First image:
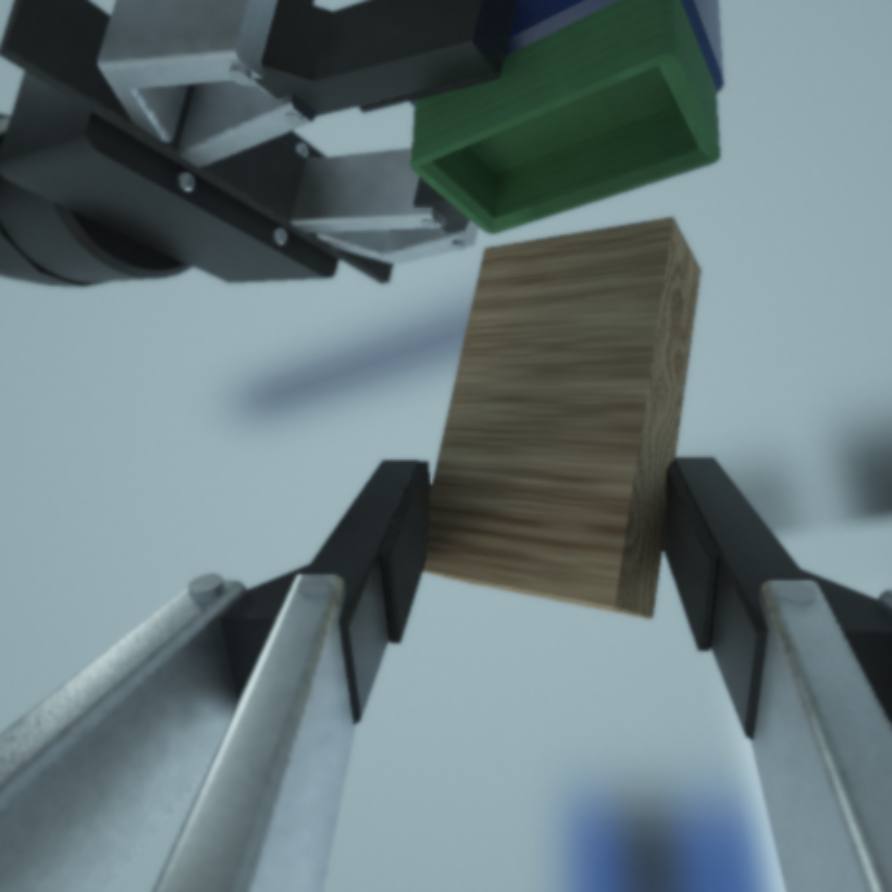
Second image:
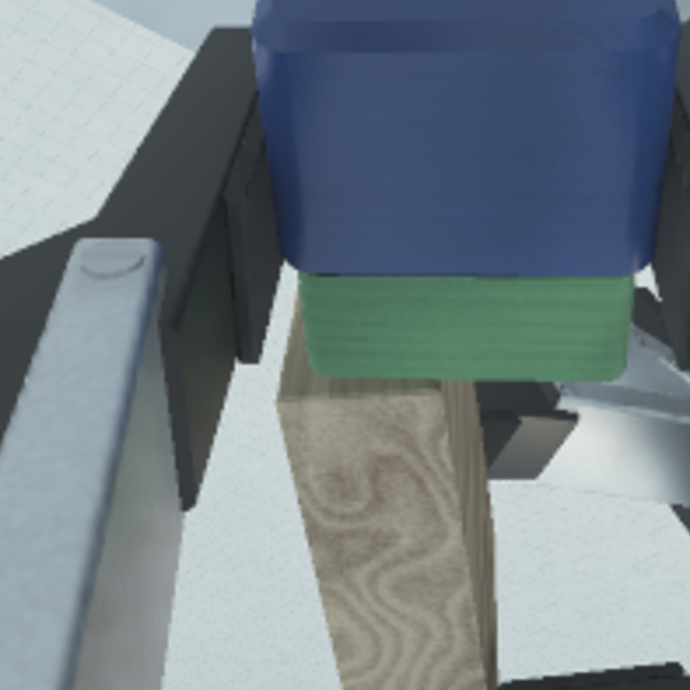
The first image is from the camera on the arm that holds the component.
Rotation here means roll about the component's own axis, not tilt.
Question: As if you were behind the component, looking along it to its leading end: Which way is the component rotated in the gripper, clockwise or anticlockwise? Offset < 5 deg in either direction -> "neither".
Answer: Anticlockwise
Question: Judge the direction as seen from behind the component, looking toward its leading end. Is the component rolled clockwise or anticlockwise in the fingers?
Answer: Anticlockwise
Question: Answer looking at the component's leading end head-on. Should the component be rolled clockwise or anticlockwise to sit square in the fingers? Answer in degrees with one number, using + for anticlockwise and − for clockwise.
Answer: 27
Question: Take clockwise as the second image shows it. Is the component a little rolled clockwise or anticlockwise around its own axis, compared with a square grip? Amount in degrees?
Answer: Clockwise, 27 deg
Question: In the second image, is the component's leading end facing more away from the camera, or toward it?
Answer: Toward
